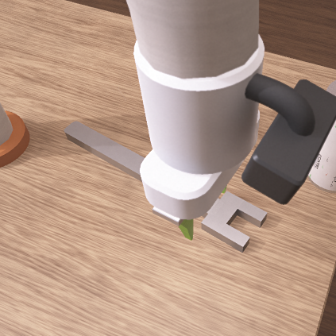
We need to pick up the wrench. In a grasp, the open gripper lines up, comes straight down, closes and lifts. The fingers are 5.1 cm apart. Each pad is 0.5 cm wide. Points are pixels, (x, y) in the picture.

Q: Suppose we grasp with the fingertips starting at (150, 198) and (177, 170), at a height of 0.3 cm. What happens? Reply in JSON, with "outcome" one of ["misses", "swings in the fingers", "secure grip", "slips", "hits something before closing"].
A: {"outcome": "secure grip"}
